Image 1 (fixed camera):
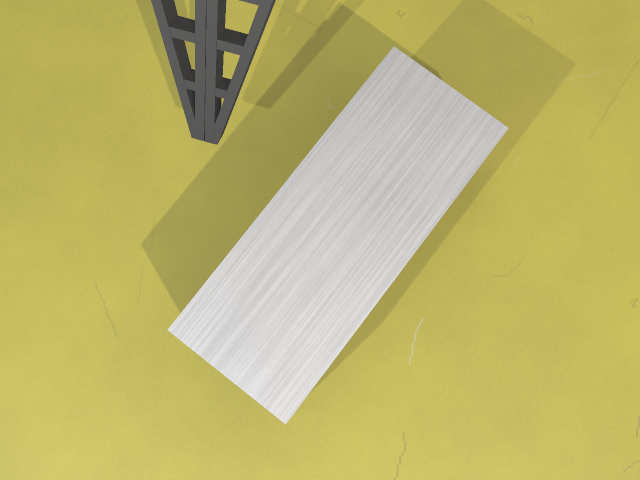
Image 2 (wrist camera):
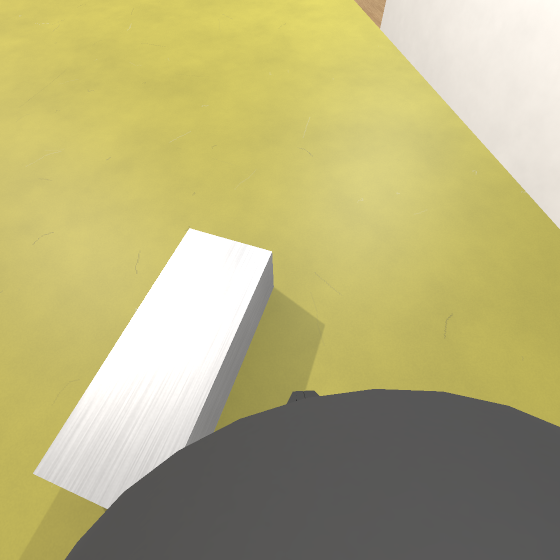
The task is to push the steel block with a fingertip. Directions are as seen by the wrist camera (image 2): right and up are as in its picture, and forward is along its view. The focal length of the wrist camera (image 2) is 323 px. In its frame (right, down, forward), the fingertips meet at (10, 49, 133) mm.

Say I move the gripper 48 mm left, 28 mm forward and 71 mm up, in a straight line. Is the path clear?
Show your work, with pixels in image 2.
Path of the gripper's tip: (303, 397) to (202, 234)
Height above the table: 17 mm to 30 mm
After 37 mm, a finger hits the steel block at (239, 322).
Answer: No

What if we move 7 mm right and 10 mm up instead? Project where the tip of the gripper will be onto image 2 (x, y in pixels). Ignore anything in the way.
(321, 373)

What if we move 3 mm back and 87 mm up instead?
(304, 183)
